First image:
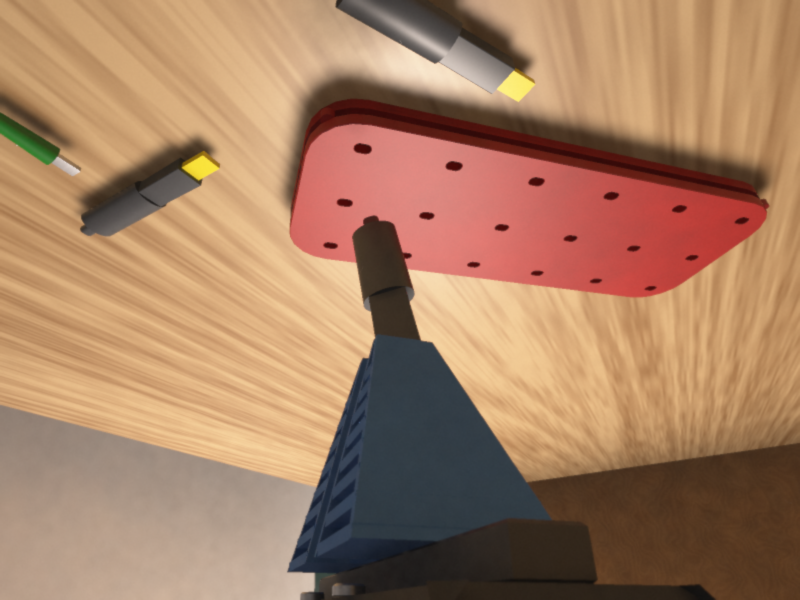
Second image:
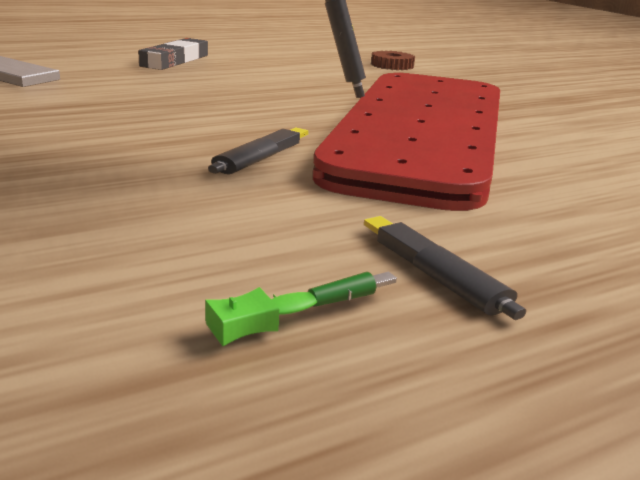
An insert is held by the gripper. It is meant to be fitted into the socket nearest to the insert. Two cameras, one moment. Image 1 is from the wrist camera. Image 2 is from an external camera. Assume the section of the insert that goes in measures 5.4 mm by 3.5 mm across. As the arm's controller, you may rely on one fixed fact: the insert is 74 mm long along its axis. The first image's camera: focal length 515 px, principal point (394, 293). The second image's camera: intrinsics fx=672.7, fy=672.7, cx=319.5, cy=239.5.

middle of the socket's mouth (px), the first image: (362, 148)
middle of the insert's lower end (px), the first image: (370, 220)
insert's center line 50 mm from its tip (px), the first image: (394, 321)
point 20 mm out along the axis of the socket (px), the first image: (364, 193)
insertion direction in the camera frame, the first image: [-0.06, -0.86, 0.51]
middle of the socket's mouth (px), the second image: (338, 152)
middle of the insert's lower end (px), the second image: (360, 96)
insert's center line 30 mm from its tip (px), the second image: (341, 26)
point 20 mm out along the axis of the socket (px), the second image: (341, 108)
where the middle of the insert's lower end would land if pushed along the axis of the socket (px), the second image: (355, 151)
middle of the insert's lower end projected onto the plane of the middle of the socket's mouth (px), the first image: (368, 165)
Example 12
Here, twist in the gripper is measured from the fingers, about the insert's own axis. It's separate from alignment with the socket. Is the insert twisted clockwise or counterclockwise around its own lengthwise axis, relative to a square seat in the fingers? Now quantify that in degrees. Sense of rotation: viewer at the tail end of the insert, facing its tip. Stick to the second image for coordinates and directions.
counterclockwise, 29°
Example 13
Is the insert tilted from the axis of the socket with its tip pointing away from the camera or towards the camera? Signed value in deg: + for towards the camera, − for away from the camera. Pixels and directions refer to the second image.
4
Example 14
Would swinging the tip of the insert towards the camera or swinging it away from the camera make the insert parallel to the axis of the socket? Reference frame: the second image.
away
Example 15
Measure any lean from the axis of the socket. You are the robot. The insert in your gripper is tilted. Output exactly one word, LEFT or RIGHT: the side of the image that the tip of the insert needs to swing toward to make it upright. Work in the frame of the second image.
LEFT
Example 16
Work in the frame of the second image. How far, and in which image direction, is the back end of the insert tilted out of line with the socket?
20° to the left
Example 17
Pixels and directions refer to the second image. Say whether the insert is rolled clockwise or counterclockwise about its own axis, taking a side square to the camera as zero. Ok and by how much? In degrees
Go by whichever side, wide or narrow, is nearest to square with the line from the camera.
Hard to tell from this view: somewhere between 6° clockwise and 32° counterclockwise. I'd look again from closer, or from another side.
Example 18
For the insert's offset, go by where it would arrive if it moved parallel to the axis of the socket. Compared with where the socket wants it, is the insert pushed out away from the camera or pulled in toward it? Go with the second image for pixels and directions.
Pushed out
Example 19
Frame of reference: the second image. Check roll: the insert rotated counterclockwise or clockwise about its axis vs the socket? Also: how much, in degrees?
counterclockwise, 29°
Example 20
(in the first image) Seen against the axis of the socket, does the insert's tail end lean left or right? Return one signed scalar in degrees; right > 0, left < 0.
6
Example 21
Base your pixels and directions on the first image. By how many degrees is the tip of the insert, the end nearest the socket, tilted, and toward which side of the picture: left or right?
6° to the left
